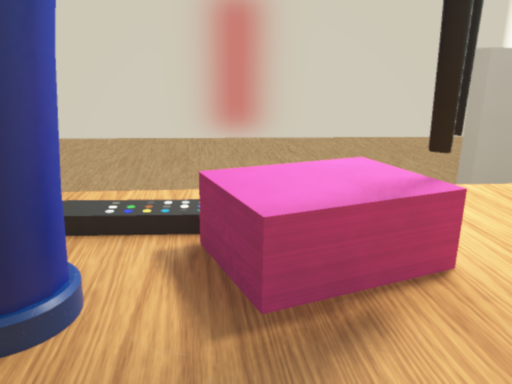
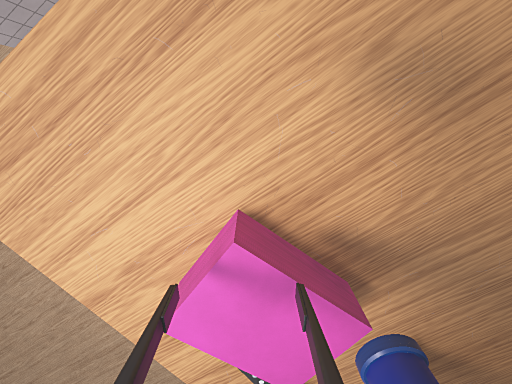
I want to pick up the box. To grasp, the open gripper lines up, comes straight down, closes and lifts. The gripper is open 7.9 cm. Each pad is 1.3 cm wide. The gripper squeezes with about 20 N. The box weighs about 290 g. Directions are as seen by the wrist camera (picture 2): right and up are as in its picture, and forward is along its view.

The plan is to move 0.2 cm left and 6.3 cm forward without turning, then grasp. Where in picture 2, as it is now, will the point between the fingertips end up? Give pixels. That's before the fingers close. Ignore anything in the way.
(240, 261)

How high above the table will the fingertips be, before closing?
3.5 cm

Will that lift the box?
No

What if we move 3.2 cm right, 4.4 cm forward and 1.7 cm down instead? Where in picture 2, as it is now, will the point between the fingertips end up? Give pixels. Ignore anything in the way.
(277, 287)

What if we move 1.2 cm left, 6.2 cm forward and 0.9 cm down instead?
(229, 271)

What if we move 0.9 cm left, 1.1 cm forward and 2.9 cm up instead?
(226, 243)

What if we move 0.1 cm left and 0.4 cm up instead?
(236, 283)

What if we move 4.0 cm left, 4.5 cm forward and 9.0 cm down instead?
(196, 371)

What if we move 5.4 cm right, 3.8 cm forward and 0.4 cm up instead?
(304, 266)

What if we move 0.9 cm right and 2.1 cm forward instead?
(250, 278)
